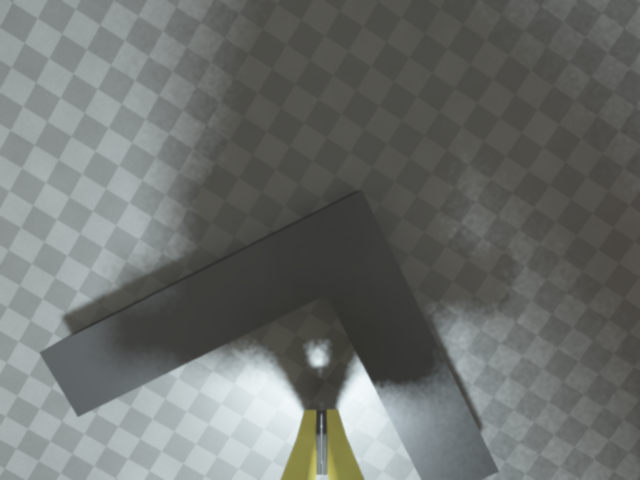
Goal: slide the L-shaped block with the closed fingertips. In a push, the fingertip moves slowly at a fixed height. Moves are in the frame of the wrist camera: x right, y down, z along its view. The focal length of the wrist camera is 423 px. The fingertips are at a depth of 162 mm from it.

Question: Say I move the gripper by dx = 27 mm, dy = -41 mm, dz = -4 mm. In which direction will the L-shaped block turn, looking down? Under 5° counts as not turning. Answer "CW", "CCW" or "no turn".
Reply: CCW
